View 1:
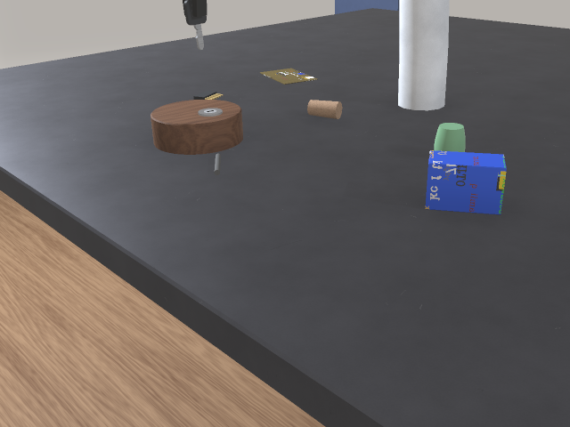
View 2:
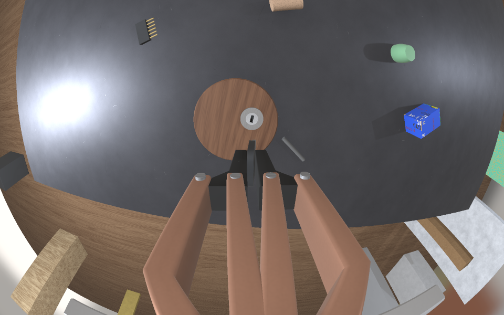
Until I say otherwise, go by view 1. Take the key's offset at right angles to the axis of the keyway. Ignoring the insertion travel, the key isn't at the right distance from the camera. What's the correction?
Move it farther from the camera.
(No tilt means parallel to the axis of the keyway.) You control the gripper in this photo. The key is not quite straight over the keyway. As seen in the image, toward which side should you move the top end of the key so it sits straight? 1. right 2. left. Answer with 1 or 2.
1
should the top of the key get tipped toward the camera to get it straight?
yes
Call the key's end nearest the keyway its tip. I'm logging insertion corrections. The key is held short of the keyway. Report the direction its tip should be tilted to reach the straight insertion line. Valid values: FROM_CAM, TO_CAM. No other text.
FROM_CAM
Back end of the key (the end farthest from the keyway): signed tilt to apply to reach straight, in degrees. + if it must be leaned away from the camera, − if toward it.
-4°
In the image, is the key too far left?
Yes
